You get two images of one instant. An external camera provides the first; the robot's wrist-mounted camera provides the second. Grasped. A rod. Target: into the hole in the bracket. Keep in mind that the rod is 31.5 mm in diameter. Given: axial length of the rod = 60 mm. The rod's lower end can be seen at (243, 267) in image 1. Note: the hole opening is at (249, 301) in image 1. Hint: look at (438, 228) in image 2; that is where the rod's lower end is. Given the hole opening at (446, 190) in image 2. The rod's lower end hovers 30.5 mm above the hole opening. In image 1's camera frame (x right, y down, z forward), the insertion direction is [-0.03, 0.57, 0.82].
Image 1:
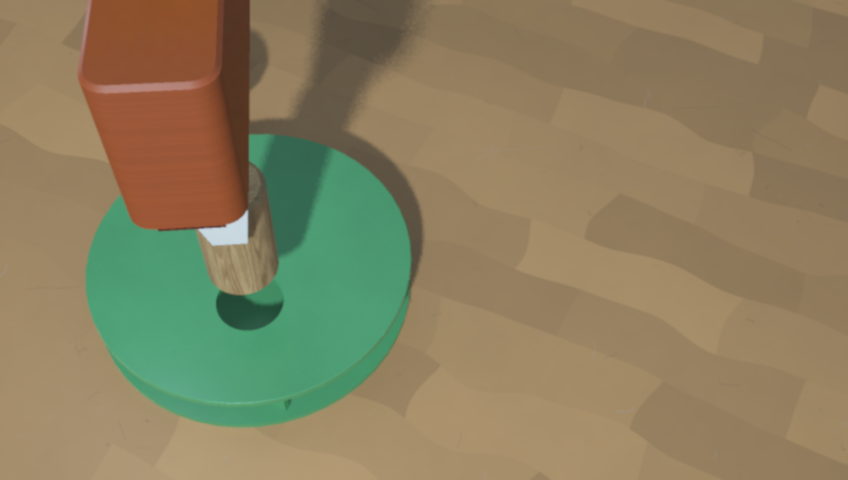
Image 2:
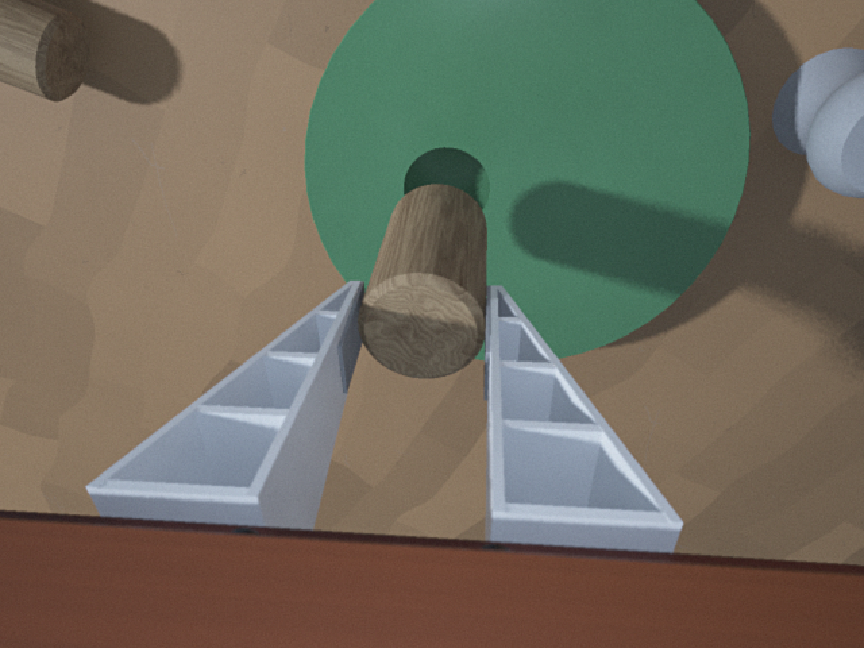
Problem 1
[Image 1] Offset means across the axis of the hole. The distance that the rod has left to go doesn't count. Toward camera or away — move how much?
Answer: 0.8 mm away from the camera.

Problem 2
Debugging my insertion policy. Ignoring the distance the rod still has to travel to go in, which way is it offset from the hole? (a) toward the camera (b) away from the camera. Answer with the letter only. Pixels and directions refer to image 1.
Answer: a

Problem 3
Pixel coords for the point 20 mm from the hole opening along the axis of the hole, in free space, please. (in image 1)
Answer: (244, 278)

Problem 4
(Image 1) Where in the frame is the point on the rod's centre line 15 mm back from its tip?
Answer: (239, 248)

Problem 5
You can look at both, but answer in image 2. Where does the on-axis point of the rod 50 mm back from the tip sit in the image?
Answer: (424, 311)

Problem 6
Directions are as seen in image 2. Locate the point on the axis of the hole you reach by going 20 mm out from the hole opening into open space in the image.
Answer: (442, 212)

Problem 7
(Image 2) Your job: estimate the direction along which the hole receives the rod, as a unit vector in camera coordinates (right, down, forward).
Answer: [0.08, -0.56, 0.82]

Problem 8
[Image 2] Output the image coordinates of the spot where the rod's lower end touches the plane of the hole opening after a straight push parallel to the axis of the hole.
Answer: (444, 192)

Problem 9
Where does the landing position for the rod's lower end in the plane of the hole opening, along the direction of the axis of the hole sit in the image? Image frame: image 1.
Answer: (251, 302)
